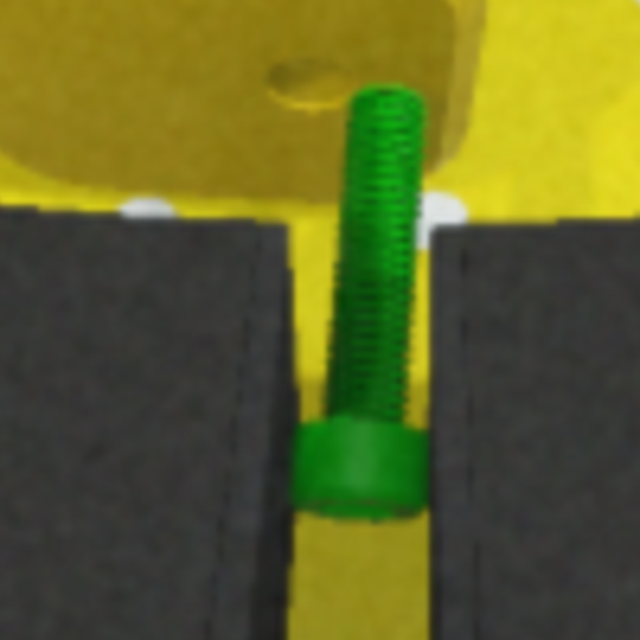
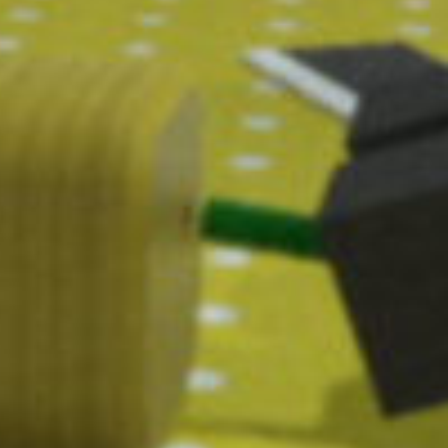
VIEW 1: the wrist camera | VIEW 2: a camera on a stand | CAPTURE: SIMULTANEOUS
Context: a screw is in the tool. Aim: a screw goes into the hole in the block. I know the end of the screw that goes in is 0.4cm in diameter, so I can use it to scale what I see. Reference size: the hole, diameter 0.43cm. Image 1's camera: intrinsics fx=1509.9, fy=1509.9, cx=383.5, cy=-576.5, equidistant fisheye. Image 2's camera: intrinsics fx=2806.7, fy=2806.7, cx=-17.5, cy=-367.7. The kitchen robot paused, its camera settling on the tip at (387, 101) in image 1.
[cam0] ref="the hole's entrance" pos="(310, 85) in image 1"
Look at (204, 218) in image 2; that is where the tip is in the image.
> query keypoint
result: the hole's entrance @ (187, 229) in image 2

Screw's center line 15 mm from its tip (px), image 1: (367, 382)
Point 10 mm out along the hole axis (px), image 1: (301, 258)
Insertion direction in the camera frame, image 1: [0.01, -0.52, 0.85]
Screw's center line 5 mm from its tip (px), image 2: (267, 230)
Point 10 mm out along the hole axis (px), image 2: (318, 239)
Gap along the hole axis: 0.7 mm
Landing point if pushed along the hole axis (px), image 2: (195, 217)
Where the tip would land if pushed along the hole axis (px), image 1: (388, 90)
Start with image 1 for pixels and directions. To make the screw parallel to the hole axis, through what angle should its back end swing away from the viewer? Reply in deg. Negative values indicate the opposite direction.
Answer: -6
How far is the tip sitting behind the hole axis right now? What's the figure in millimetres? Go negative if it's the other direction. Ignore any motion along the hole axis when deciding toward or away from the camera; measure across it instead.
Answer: 0.2
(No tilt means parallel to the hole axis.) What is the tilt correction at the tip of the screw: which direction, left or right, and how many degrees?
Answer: Left, 3°
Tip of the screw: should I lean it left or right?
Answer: Left.
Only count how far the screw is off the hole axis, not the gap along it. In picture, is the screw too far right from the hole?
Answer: Yes
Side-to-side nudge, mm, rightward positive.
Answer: -3.9 mm
